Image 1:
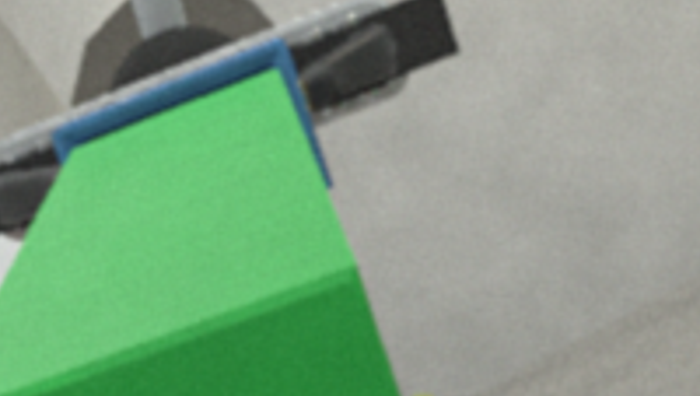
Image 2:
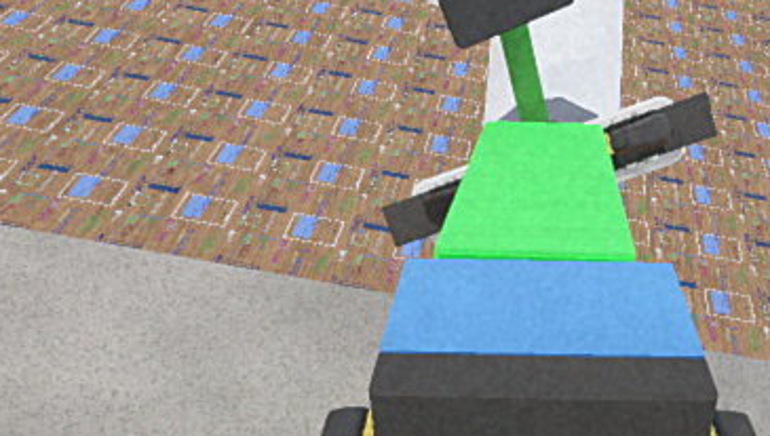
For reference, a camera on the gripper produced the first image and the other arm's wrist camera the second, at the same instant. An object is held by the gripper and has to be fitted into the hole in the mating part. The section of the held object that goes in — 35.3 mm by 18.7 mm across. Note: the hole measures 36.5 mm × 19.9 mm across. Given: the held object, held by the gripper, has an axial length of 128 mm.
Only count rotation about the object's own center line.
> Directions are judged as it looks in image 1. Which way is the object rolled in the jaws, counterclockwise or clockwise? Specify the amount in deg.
20° counterclockwise
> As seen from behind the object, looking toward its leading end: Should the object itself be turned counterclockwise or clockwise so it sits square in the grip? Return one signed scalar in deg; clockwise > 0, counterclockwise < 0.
20
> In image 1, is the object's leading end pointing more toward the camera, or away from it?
Away
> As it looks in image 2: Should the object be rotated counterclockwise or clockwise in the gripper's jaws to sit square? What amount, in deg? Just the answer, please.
20° counterclockwise
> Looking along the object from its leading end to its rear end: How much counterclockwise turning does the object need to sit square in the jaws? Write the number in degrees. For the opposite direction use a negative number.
20
